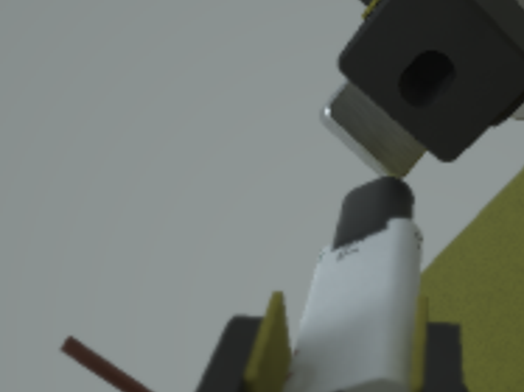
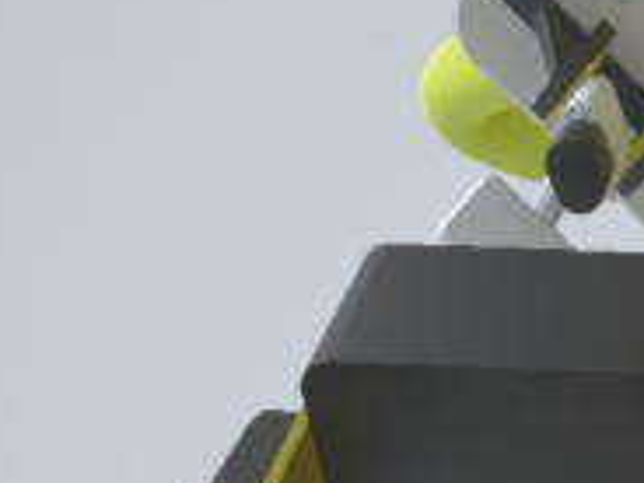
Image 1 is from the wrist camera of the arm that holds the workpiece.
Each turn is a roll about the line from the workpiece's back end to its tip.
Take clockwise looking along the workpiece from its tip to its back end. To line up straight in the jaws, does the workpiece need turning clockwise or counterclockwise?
counterclockwise
